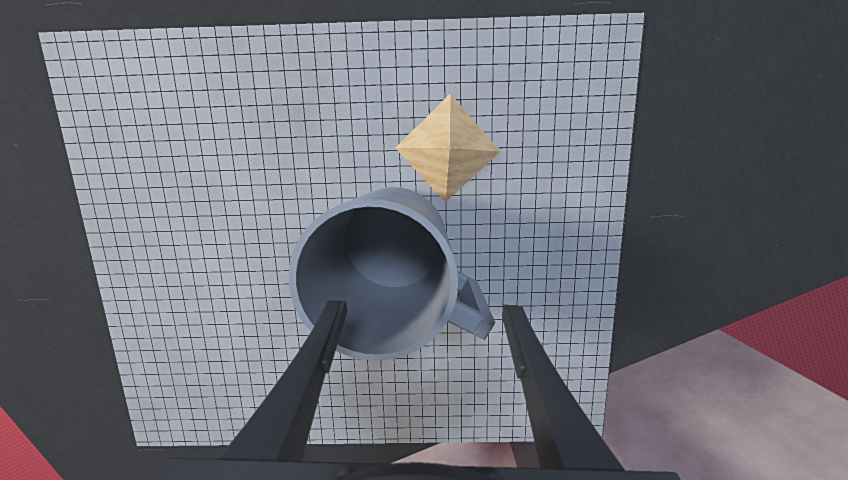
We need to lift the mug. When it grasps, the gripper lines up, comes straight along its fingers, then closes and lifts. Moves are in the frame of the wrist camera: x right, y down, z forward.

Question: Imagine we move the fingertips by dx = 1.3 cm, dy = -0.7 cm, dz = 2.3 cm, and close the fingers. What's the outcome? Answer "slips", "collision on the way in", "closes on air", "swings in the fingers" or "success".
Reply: success
